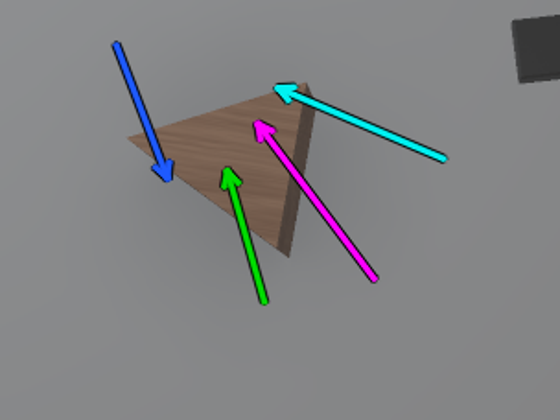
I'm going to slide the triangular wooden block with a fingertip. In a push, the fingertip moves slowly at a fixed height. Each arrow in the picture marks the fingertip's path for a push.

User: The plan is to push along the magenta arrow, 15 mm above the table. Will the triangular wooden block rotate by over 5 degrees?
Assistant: Yes

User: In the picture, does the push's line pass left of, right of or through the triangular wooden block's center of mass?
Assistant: Right of it

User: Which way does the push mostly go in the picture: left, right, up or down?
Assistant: up

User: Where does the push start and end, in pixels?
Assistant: From (374, 279) to (257, 123)
